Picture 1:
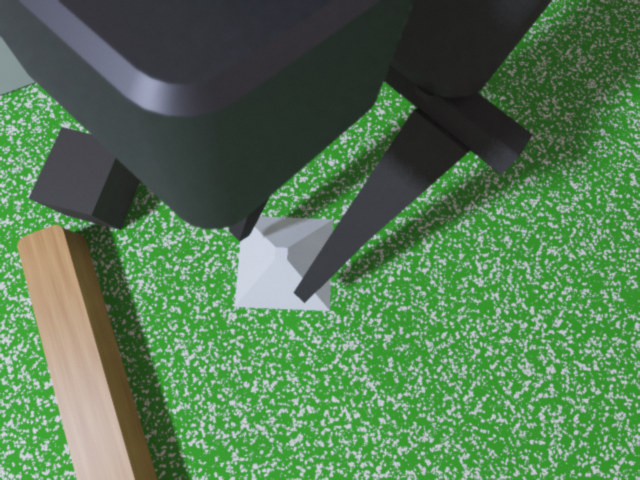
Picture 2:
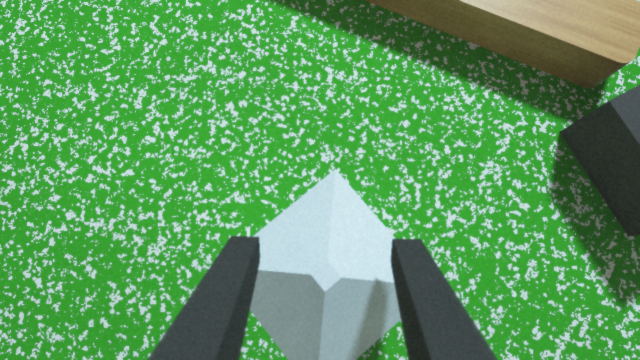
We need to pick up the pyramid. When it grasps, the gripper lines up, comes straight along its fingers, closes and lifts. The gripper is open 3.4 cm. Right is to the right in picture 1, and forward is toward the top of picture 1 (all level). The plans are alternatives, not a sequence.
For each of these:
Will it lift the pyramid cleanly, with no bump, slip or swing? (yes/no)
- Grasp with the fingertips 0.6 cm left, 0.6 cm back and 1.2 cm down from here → no
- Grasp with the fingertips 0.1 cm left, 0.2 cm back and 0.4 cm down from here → no
